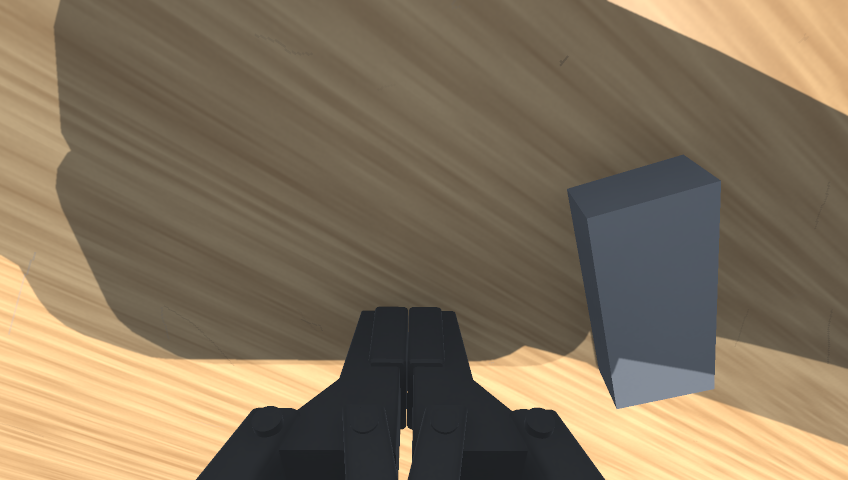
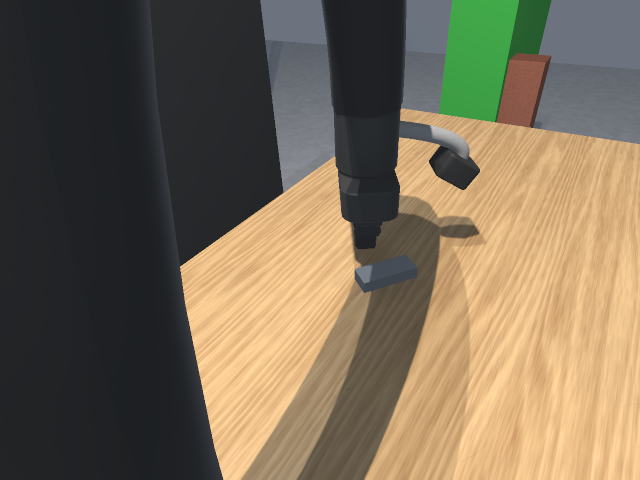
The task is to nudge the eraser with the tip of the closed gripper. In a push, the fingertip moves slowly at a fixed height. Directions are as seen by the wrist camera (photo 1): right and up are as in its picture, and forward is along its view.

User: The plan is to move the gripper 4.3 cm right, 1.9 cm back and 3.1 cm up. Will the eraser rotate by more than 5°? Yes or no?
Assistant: Yes

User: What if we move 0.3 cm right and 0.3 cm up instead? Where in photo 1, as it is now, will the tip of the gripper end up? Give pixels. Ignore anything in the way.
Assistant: (419, 327)
